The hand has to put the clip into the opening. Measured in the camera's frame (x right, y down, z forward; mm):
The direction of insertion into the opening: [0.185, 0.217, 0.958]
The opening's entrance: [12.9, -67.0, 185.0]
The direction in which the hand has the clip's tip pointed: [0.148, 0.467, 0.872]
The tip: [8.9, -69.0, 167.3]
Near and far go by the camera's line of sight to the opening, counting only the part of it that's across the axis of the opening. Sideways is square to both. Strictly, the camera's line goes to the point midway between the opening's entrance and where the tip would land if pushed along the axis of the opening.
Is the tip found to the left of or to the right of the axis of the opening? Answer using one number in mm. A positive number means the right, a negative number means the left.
-1.0
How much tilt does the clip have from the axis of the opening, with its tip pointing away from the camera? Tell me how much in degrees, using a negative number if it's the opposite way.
-15
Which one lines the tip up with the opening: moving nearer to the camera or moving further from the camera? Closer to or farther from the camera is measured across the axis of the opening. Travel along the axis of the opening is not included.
Further
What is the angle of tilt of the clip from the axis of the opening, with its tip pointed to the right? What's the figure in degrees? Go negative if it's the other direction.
-4
